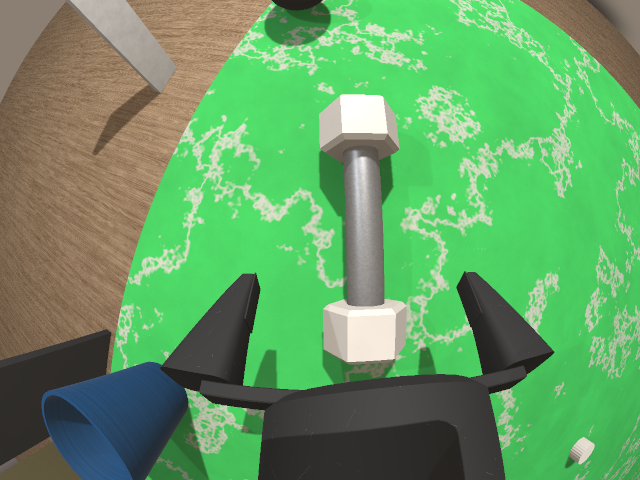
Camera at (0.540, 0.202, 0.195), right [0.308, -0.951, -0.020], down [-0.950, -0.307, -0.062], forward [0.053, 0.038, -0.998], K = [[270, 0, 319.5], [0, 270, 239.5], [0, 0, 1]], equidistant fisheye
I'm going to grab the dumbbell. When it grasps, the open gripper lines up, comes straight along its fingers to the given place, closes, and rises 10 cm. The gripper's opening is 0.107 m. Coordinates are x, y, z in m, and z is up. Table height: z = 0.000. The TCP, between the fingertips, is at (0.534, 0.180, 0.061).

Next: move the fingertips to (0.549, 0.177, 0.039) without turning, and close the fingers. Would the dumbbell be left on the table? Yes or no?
Yes

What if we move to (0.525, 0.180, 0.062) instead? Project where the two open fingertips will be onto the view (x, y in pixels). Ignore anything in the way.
(252, 298) and (456, 295)

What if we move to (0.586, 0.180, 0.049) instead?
(292, 190) and (470, 195)
